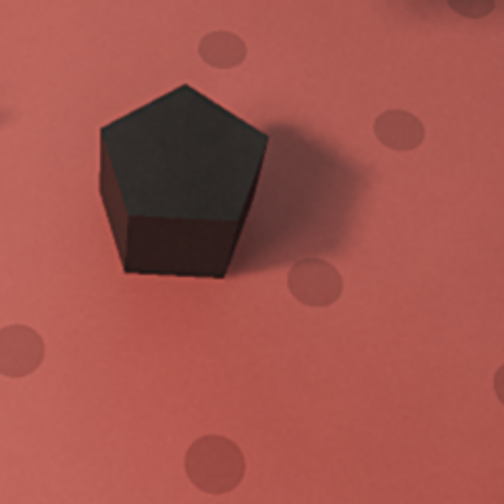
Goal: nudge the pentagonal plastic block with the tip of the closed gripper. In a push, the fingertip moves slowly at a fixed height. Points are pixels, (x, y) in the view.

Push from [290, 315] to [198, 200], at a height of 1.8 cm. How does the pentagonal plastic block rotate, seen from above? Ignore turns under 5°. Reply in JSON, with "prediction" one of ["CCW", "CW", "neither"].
{"prediction": "neither"}
